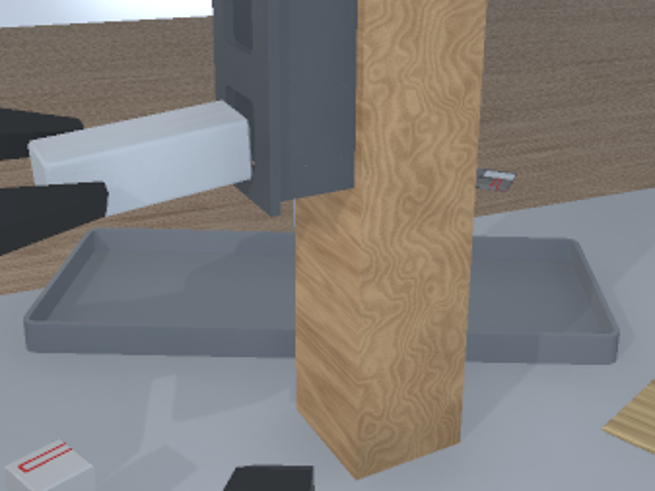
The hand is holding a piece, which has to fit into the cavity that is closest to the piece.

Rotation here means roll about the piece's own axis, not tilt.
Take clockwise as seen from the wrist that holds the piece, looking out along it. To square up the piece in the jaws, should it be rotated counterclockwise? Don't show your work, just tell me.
no
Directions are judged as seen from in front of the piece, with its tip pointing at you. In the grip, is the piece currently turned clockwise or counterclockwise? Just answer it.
clockwise
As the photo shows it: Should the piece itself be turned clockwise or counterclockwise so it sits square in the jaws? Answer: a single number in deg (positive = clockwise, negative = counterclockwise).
17
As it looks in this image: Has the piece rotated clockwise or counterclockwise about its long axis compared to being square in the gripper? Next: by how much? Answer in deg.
counterclockwise, 17°
